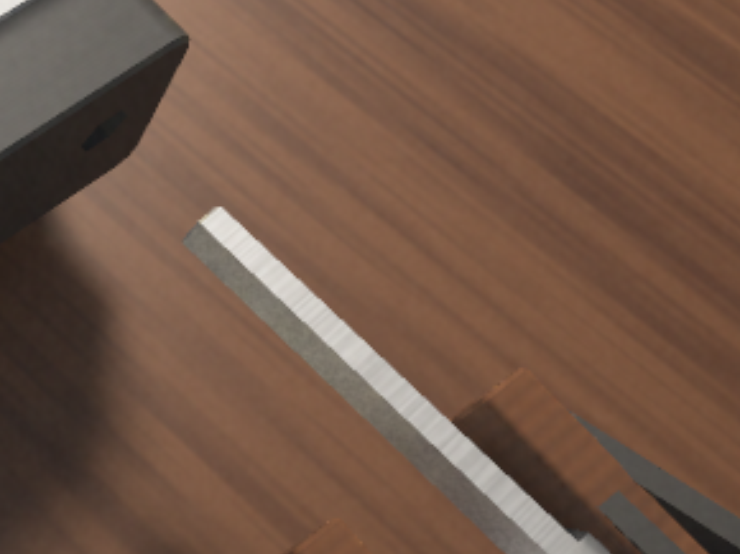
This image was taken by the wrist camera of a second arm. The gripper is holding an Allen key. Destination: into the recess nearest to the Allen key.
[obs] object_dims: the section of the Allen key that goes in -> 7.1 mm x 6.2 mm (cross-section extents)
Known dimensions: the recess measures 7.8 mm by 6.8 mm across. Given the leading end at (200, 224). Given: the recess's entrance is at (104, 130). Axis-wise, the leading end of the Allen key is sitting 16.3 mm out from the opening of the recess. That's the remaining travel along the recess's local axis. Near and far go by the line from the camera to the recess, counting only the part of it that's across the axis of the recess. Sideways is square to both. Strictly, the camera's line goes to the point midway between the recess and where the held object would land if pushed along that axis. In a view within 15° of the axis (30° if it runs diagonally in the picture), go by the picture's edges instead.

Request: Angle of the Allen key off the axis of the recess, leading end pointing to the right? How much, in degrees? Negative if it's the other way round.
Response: -4

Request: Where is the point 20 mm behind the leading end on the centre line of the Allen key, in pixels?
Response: (330, 347)

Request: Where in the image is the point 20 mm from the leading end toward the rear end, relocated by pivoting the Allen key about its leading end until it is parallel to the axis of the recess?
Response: (322, 354)

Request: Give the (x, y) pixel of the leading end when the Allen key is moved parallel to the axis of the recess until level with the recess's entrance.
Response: (109, 125)
